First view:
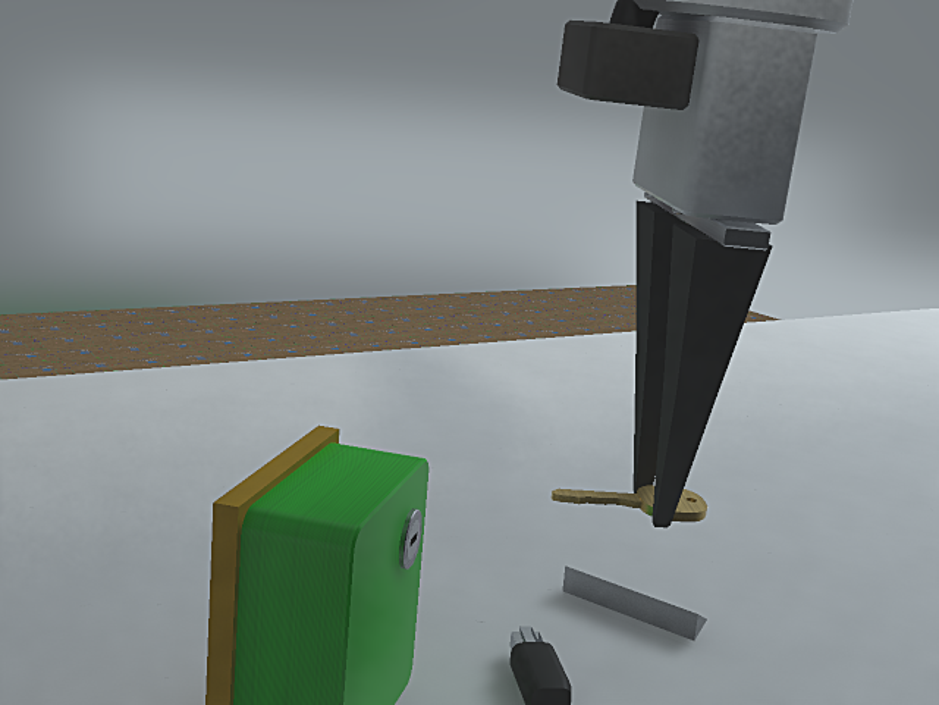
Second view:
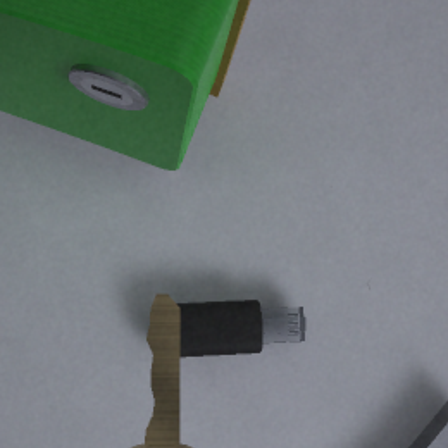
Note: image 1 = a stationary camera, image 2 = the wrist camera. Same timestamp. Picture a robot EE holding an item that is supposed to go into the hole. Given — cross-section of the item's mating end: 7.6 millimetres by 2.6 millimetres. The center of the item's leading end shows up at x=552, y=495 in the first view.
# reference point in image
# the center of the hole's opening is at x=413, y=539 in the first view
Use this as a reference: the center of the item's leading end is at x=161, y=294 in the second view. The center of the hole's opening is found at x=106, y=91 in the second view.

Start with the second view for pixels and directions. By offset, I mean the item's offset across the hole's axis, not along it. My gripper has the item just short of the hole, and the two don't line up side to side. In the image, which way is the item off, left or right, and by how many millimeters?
Right, 28.4 mm
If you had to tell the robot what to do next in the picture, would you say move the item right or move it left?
I'd say move it left.
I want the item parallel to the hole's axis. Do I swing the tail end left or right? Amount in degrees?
Left, 21 degrees
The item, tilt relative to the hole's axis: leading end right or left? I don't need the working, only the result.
Left
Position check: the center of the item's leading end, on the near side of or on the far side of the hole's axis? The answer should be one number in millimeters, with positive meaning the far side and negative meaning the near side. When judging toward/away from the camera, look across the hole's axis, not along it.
-15.9
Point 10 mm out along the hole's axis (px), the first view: x=441, y=544
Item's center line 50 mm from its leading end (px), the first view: x=687, y=504
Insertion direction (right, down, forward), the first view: [-0.97, -0.14, 0.22]
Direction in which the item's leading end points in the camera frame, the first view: [-0.99, -0.08, -0.15]
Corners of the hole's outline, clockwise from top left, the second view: x=90, y=84, x=121, y=95, x=122, y=99, x=91, y=88
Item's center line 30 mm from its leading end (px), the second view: x=161, y=436
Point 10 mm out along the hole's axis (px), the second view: x=90, y=128
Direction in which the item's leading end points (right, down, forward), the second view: [0.00, -1.00, 0.00]
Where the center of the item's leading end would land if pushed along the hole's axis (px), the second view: x=230, y=117
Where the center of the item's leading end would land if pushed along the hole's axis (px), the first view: x=440, y=476
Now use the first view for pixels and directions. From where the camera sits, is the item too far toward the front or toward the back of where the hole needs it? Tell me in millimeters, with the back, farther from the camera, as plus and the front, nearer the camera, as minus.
+22.8 mm
